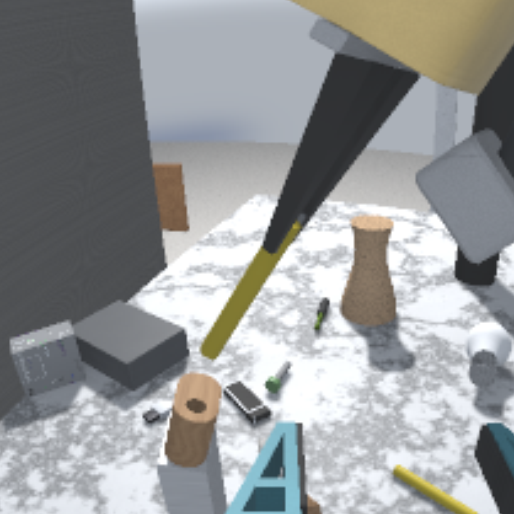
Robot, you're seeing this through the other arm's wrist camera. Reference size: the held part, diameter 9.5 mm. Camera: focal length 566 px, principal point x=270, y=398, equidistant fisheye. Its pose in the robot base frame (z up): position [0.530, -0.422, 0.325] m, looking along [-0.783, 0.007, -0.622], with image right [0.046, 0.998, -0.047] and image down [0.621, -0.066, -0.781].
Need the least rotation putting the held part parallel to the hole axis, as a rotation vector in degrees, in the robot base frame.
[13, -6, 2]
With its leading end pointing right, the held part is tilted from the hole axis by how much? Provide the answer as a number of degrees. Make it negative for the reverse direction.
-14
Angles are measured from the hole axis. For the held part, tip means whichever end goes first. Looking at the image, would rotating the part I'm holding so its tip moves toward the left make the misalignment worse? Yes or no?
Yes
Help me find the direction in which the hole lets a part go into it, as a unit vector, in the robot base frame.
[-0.02, -0.30, -0.95]
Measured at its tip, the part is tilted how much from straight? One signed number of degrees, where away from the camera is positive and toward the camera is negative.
+5°
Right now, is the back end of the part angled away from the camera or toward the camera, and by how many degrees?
Toward the camera, 5 degrees
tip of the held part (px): x=208, y=352
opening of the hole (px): x=196, y=405
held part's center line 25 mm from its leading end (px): x=232, y=313
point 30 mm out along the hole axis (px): x=207, y=357
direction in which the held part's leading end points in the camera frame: [-0.48, 0.62, 0.62]
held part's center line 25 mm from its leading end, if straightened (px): x=220, y=306
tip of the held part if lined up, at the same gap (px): x=209, y=352
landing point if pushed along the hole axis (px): x=196, y=405
